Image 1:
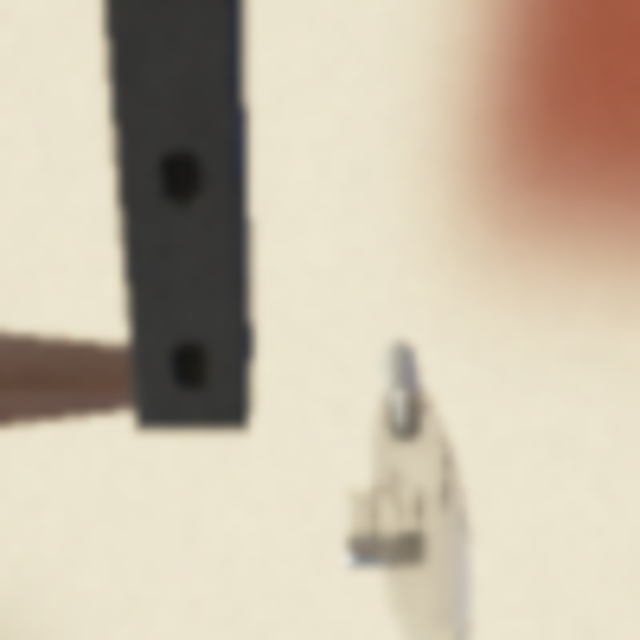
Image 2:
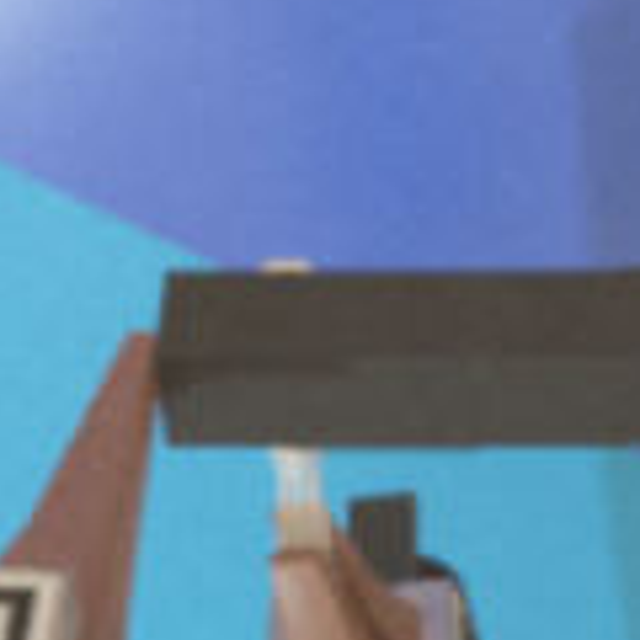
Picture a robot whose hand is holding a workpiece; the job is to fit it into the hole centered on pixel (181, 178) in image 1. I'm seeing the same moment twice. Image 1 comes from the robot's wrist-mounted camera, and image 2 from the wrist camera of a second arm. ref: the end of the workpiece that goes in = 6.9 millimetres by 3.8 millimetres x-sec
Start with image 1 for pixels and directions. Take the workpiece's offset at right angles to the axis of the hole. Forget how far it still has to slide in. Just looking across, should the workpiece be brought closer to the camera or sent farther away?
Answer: closer

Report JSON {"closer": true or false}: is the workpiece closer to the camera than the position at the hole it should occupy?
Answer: {"closer": false}

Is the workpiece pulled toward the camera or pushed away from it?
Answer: pushed

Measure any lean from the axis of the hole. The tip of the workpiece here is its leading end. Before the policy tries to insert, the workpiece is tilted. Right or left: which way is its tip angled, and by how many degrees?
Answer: Left, 4.2 degrees

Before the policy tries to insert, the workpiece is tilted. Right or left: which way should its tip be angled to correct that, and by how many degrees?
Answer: Right, 4.2 degrees

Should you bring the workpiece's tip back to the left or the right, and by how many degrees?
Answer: The right, 4.2°

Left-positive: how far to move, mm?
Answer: 24.6 mm

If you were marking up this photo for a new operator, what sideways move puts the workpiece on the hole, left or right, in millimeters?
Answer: Left, 24.6 mm
